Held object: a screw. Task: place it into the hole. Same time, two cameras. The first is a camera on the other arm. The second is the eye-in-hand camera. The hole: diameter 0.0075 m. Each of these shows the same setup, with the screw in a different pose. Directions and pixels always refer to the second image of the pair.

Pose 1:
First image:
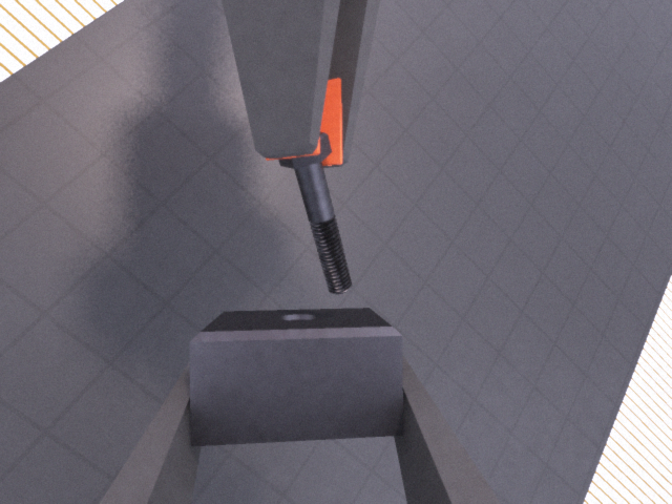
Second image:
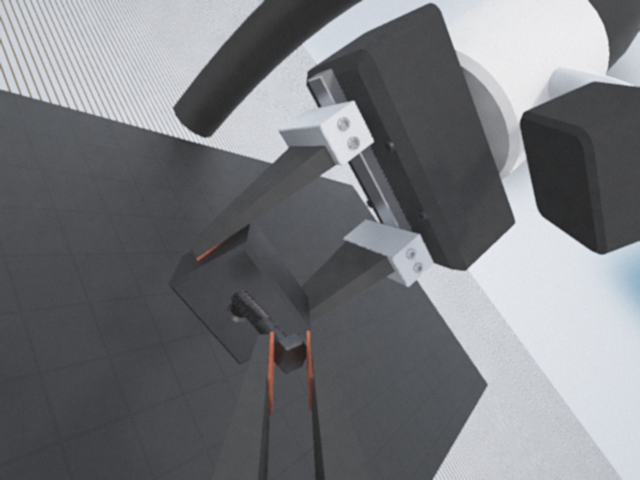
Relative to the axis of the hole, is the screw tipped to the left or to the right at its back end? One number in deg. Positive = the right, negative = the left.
30
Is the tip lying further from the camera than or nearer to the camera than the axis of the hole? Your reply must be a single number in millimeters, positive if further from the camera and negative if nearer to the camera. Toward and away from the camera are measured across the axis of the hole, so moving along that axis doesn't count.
-12.2
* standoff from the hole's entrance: 8.0 mm

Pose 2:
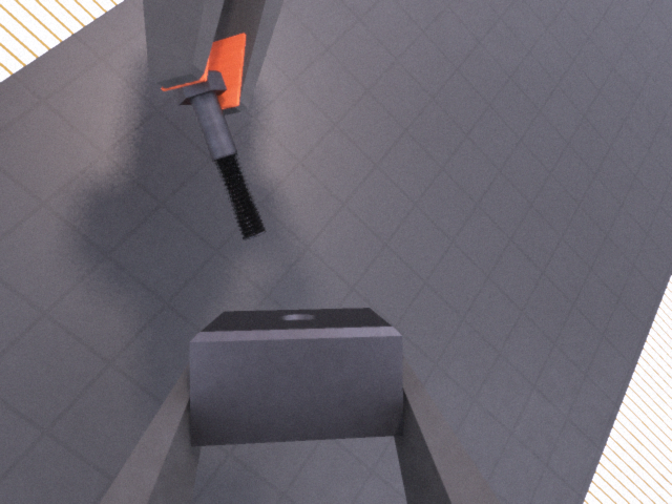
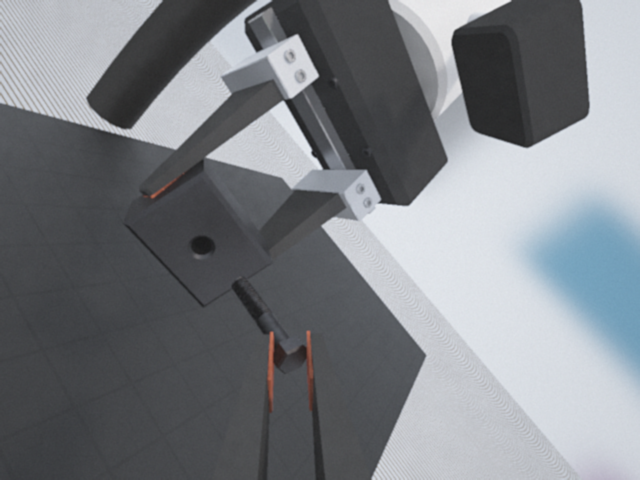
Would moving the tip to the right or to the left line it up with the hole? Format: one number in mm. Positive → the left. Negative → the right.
11.5
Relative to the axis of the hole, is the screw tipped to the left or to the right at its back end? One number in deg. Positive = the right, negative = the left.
19
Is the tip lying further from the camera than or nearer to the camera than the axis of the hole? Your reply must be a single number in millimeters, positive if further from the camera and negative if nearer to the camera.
4.6
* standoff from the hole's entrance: 20.4 mm

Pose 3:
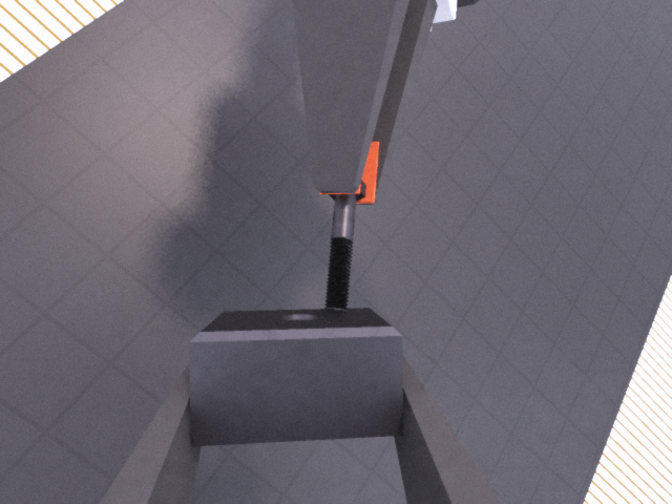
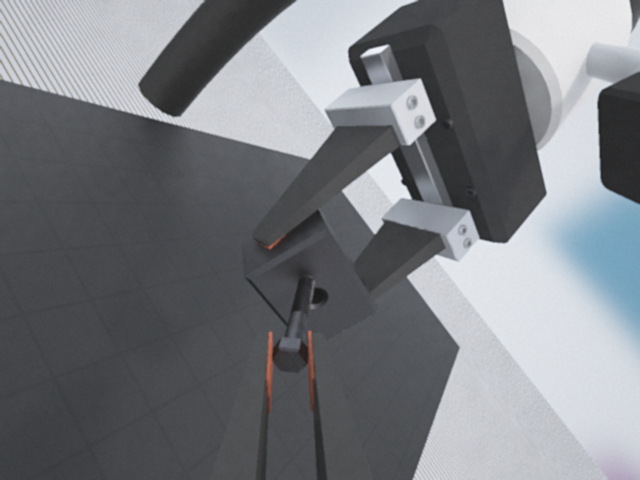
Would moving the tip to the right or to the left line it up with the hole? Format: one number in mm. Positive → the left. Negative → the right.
-1.1
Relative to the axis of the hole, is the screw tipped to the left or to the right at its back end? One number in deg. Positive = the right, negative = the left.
-18
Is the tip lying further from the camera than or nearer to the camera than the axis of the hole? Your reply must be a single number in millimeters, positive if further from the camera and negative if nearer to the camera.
-9.4
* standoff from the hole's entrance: 1.5 mm

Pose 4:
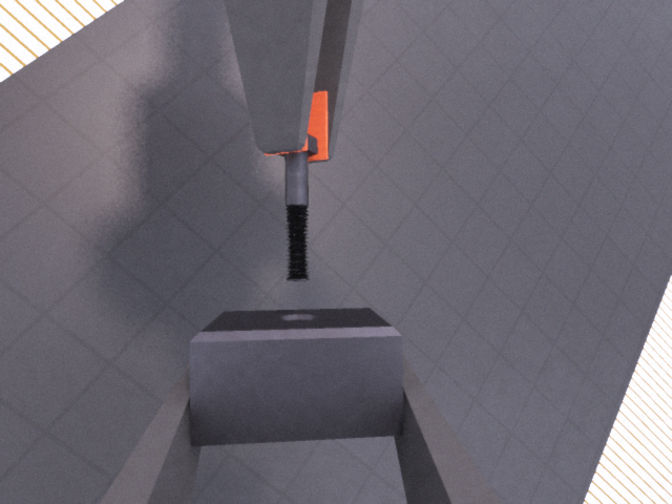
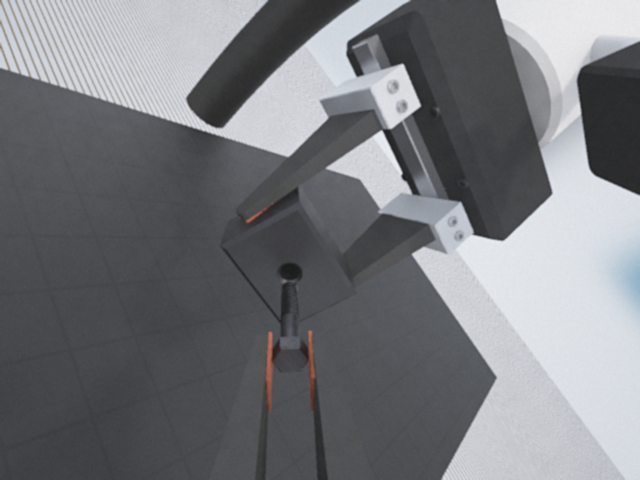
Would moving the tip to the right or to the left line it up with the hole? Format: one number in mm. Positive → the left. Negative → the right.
0.0
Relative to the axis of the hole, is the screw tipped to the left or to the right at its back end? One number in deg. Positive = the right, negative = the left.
0
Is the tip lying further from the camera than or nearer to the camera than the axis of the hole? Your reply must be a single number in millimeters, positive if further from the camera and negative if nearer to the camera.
0.0
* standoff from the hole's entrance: 9.3 mm

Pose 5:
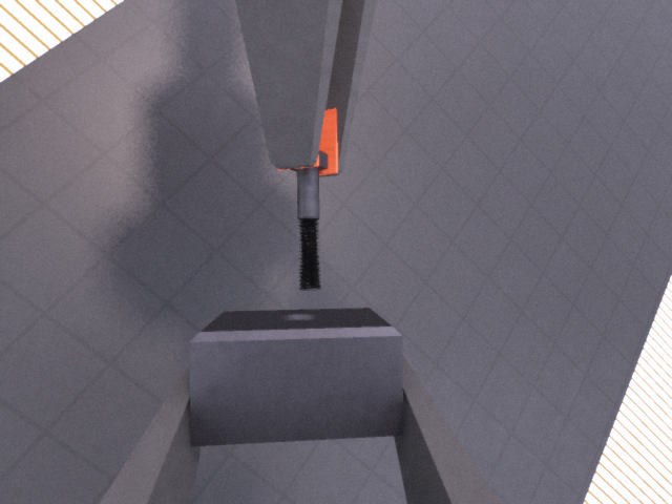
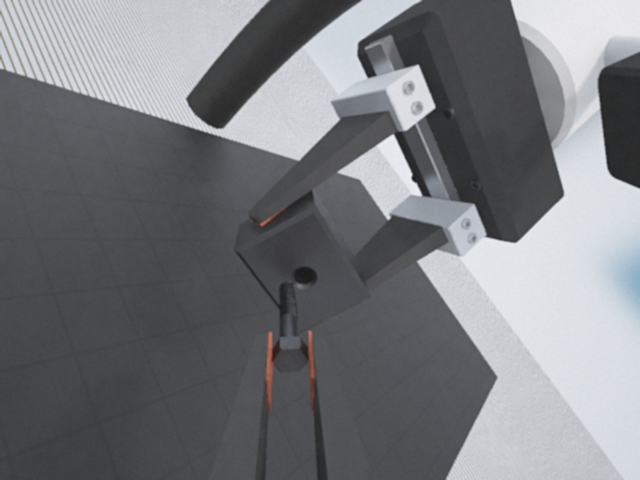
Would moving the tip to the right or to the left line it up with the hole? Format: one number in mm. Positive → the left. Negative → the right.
-6.1
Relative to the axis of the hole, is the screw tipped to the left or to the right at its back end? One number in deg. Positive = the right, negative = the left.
1
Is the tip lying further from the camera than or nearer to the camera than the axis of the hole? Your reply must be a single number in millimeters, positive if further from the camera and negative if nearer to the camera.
-0.3
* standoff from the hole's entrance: 6.5 mm
